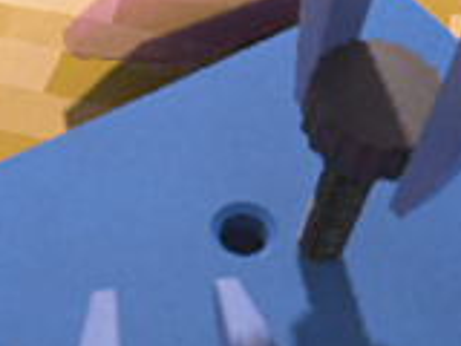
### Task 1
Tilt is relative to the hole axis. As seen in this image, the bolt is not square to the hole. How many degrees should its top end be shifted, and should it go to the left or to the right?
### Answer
3 degrees, to the left

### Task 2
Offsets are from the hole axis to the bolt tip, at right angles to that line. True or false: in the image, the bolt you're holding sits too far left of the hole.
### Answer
False

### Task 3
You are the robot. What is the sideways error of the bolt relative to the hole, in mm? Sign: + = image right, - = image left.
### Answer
+12.7 mm

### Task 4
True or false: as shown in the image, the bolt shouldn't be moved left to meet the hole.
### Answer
False
